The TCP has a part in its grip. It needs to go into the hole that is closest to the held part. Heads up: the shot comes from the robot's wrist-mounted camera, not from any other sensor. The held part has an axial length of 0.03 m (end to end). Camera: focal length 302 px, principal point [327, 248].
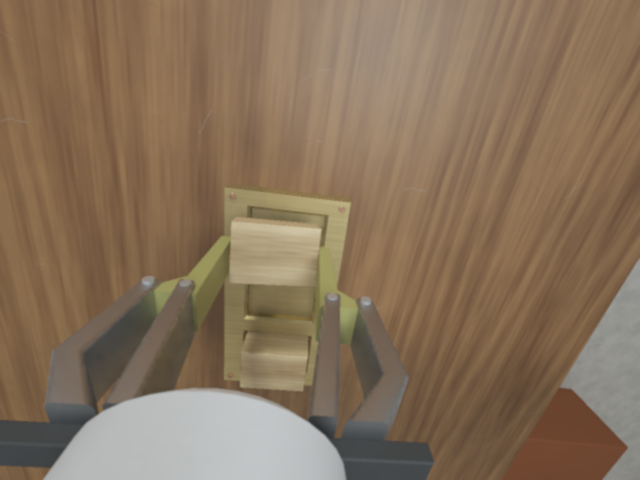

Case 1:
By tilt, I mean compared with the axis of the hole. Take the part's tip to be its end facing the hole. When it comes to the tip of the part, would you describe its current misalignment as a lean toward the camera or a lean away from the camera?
Away
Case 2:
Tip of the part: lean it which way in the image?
Right
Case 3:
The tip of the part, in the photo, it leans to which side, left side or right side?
left
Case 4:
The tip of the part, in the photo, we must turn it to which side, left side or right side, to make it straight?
right
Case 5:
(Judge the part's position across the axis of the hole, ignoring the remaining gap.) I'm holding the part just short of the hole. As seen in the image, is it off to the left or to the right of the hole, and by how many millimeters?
To the left, 6 mm
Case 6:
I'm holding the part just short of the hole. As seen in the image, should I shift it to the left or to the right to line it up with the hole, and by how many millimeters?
To the right, 6 mm
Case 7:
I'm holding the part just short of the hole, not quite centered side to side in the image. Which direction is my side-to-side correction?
Rightward.
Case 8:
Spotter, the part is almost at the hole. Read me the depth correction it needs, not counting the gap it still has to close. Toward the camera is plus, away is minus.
+3 mm
